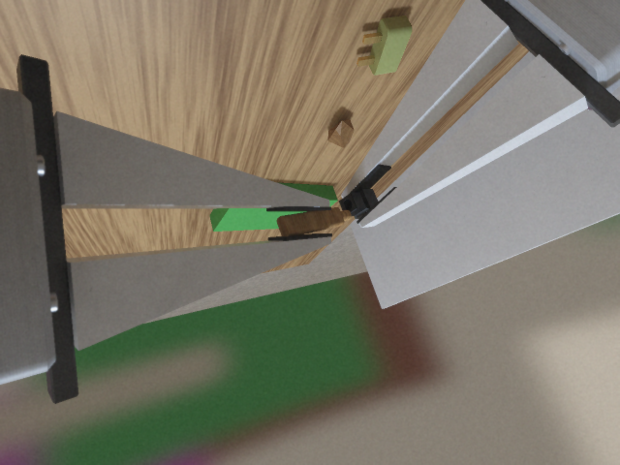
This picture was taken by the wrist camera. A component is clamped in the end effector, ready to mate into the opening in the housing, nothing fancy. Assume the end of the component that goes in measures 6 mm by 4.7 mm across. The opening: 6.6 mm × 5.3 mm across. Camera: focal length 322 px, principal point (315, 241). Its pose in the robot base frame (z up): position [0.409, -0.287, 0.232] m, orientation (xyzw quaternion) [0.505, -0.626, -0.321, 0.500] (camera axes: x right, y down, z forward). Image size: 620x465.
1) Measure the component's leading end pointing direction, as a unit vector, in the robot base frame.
[-0.57, -0.81, -0.14]

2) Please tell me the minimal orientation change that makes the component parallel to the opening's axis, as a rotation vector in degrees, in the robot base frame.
[-2, 2, -3]

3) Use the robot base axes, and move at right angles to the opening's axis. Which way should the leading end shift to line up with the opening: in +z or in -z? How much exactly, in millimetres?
-z, 6 mm

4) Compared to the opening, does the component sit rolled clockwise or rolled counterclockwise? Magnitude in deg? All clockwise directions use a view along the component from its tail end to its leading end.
Hard to tell from this view: probably between 13° clockwise and 17° counterclockwise. I'd look again from closer, or from another side.

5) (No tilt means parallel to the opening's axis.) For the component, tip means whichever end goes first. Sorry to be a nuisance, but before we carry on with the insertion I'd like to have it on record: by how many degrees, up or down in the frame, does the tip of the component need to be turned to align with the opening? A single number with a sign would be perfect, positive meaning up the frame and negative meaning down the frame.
-4°

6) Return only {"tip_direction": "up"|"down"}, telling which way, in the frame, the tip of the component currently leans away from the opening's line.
{"tip_direction": "up"}

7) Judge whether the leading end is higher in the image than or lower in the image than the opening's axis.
Lower

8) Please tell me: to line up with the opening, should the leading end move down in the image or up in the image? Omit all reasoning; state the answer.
Up

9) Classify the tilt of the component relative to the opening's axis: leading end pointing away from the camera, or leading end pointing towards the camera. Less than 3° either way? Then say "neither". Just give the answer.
neither

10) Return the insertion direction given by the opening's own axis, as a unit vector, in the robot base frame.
[-0.62, -0.78, -0.10]

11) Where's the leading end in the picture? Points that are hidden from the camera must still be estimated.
(347, 215)

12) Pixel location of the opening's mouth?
(347, 204)

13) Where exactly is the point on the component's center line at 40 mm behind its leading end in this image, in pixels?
(295, 224)

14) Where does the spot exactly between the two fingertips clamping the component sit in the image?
(322, 222)

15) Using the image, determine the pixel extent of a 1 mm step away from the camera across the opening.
1.3

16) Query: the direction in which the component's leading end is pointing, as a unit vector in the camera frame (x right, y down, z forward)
[0.72, -0.18, 0.67]

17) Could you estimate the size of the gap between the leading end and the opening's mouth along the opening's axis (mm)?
2 mm

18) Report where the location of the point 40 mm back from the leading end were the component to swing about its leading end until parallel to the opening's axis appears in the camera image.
(296, 219)

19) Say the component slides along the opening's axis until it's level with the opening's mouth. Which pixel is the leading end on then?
(349, 214)

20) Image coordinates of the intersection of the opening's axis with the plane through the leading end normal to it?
(345, 205)

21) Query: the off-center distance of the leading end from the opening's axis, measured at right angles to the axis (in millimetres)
6 mm
